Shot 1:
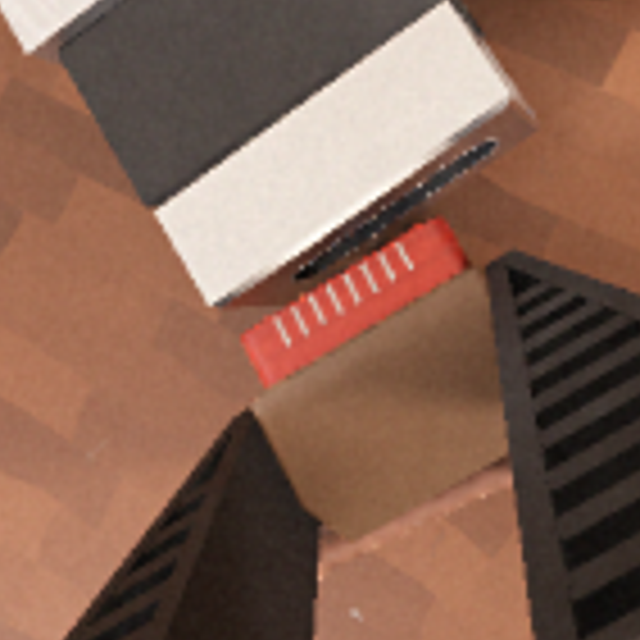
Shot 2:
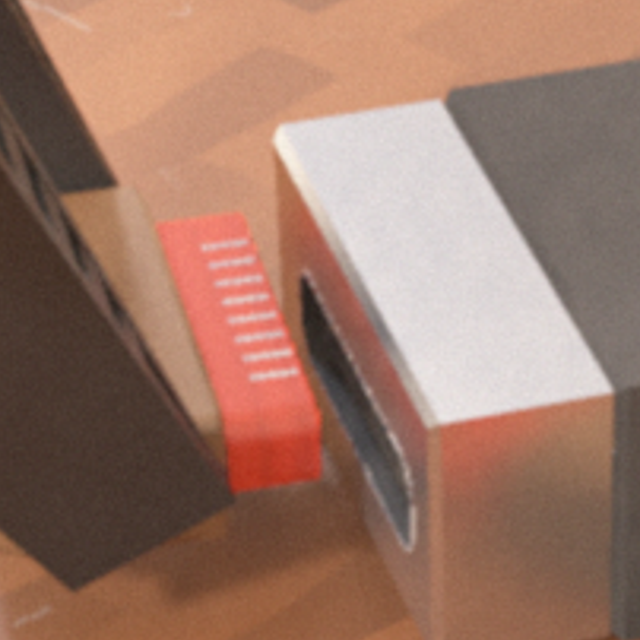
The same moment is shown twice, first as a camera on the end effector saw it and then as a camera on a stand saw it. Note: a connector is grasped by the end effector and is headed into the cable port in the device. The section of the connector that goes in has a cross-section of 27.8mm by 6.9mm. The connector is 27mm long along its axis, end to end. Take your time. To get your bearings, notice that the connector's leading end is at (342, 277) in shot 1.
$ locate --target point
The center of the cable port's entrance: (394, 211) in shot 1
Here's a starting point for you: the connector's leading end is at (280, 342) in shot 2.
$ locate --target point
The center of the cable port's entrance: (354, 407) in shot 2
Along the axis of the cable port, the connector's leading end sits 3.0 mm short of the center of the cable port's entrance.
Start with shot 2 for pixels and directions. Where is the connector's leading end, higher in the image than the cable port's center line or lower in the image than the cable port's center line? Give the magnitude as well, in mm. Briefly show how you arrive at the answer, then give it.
Leading end at (280, 342), cable port at (354, 407)
Gap along the axis ≈ 3.0 mm
Pushed straight in, it lands at (318, 336)
Its miss has a component of 76.1 px toward the top of the picture
Scale that way ≈ 13.68 px/mm
Offset = 76.1 / 13.68 = 5.6 mm
Final answer: Higher, 5.6 mm

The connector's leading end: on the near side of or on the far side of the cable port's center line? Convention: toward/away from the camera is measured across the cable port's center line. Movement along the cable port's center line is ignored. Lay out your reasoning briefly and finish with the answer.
Shot 2: leading end at (280, 342), cable port at (354, 407)
Shot 1: leading end at (342, 277), cable port at (394, 211)
Let g be the gap along the axis, d the offset away from shot 2's camera, and s the offset downward in shot 2
s ≈ -5.6 mm
In shot 2 it looks 4.5 mm out along the axis: 0.98 g + 0.22 d = 4.5
In shot 1 it looks -9.2 mm across the axis (right is positive): -0.69 d + 0.73 s = -9.2
Solving: g = 2.9 mm, d = 7.4 mm
Final answer: Far side

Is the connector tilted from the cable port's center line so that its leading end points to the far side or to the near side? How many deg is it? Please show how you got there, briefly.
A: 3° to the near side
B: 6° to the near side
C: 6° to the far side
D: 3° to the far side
If it were straight, the connector would be seen about 78° from end-on
It's seen about 81° from end-on
Its back end leans 81 - 78 = 3° to the far side, so its leading end points to the near side
Final answer: A

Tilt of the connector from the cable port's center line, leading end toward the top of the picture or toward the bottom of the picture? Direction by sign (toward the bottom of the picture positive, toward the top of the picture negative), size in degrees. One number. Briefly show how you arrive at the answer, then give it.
Leading end at (280, 342)
10 mm back along its center line: (148, 361)
If it were straight, that would be at (150, 365)
The difference has a component of 4.2 px toward the top of the picture
At about 13.72 px/mm, that's 4.2 / 13.72 = 0.3 mm
Its back end leans asin(0.3 / 10) = 2° that way, so its leading end points toward the bottom of the picture
Final answer: 2

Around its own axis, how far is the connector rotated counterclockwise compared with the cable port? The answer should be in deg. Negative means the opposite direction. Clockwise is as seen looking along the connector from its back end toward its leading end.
-2
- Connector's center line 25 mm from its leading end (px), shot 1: (447, 470)
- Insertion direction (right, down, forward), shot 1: [-0.54, -0.82, 0.21]
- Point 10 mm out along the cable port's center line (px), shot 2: (222, 430)
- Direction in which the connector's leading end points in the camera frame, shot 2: [0.95, -0.18, 0.24]
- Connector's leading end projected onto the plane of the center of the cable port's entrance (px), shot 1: (329, 256)

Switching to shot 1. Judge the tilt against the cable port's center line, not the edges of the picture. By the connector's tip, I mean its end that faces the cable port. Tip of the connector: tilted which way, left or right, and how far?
3° to the right

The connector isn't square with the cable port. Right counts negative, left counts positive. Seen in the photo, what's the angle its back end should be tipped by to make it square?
-3°
